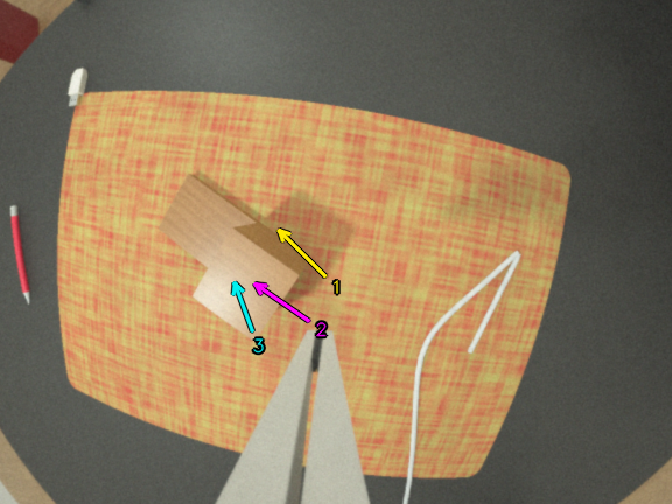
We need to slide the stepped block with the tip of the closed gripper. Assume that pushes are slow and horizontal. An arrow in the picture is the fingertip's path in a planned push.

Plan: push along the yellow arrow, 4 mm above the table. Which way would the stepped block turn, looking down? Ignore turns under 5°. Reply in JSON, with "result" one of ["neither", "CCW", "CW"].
{"result": "CCW"}
